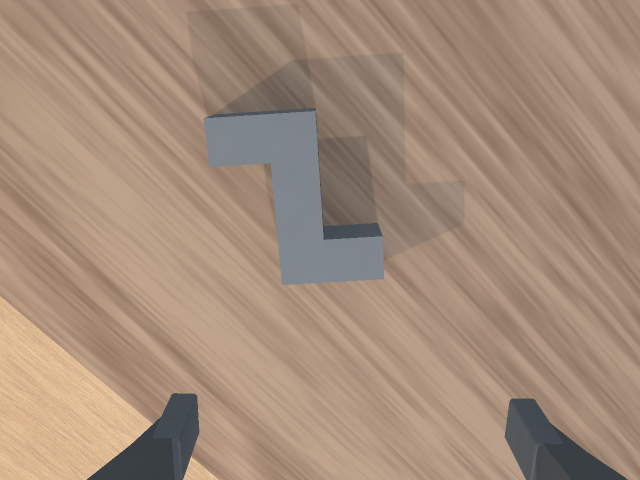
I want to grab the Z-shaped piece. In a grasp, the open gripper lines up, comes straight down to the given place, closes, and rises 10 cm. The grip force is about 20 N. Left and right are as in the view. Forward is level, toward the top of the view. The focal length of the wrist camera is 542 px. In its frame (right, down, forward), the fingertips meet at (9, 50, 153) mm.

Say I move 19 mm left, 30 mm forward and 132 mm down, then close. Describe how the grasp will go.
The fingers miss it, and close on air.

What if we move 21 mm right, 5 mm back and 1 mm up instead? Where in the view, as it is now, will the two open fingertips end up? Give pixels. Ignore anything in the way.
(274, 430) and (582, 435)

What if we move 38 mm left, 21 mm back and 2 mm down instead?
(75, 470) and (368, 474)

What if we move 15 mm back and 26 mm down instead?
(218, 405) and (476, 409)

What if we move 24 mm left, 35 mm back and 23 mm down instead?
(149, 460) and (403, 463)

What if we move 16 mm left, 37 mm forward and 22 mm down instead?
(152, 262) and (441, 266)

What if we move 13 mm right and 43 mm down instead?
(261, 342) and (505, 345)

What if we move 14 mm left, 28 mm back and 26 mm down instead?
(179, 436) and (431, 440)

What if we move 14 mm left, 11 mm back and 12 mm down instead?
(165, 420) and (444, 425)
